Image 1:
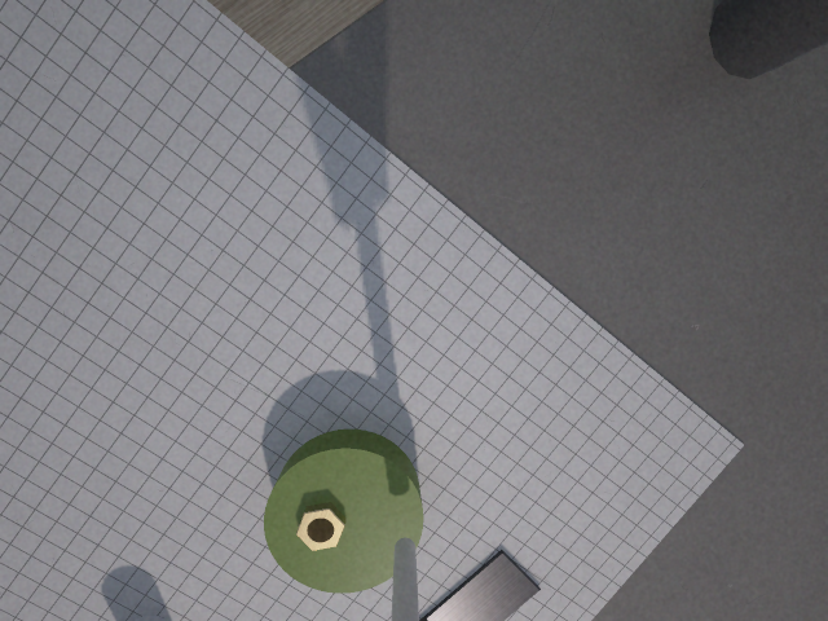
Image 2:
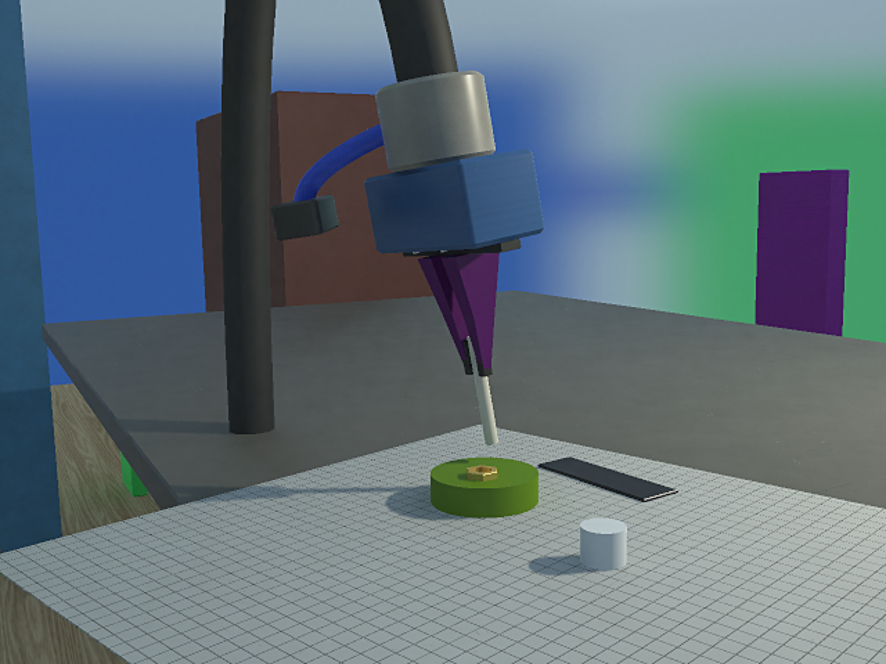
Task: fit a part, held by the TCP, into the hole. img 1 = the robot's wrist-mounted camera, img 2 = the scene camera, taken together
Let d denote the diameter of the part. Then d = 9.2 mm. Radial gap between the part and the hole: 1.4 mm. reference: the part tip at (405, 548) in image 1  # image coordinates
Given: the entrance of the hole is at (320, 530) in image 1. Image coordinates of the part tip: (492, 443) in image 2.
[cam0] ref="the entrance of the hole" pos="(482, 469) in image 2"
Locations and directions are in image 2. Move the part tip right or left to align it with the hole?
left

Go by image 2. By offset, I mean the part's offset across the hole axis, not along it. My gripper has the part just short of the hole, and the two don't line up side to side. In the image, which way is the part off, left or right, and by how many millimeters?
Right, 6.8 mm

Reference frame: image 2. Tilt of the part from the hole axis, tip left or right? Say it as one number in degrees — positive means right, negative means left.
+9

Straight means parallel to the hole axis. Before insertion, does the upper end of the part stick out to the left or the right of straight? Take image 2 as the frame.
left

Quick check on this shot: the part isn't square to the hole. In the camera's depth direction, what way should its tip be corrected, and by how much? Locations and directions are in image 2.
Toward the camera, 2°

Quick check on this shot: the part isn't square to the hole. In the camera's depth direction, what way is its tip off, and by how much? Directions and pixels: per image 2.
Away from the camera, 2°

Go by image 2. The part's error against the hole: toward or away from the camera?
Away

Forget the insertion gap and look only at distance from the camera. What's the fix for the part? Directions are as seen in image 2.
Move it toward the camera.

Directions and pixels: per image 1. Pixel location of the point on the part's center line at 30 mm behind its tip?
(405, 602)

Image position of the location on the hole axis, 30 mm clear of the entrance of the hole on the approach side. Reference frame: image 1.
(305, 590)

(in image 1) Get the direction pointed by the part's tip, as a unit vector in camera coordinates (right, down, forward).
[-0.03, 0.02, 1.00]

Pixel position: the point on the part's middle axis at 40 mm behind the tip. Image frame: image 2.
(482, 387)

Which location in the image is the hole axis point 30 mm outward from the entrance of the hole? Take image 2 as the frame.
(481, 425)

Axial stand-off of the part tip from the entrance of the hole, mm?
8.2 mm

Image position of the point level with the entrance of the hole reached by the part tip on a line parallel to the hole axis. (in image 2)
(492, 454)

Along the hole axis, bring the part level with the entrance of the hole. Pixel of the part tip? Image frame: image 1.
(404, 534)
